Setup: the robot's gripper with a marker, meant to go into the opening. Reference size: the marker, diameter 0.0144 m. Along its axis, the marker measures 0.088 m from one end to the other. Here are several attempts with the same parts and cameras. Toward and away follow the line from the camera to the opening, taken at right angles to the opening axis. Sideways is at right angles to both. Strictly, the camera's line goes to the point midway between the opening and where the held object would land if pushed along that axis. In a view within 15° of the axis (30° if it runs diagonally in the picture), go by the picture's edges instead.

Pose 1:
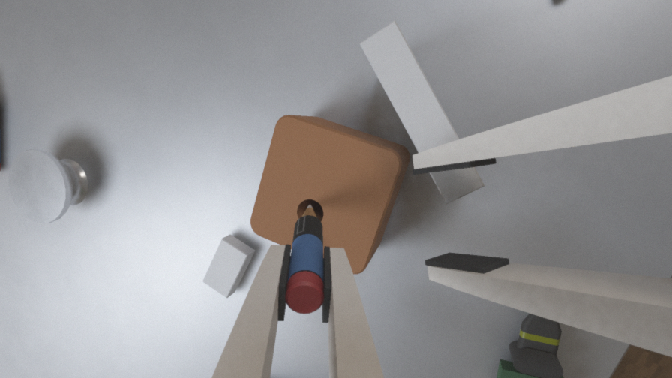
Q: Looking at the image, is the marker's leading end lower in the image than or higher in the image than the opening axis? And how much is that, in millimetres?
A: Higher, 3.6 mm

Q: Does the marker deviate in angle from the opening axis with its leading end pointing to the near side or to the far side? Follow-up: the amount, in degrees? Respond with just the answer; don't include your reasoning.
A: Far side, 9.1°

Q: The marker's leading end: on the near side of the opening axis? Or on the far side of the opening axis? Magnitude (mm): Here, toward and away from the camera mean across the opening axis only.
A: Near side, 3.0 mm
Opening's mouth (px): [310, 213]
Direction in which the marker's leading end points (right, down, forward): [-0.04, -0.35, 0.93]

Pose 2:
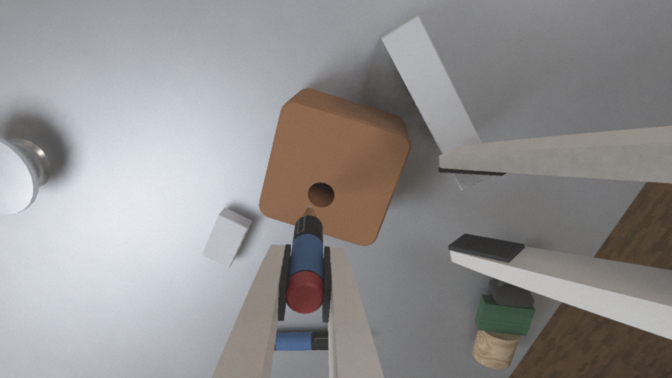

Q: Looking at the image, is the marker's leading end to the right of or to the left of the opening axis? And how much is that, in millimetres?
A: Left, 4.0 mm

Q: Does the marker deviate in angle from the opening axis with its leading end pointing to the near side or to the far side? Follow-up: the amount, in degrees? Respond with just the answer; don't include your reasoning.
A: Far side, 3.9°

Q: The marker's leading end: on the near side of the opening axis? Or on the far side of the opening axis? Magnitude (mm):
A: Far side, 3.4 mm
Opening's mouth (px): [321, 195]
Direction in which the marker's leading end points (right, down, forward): [-0.04, -0.35, 0.93]
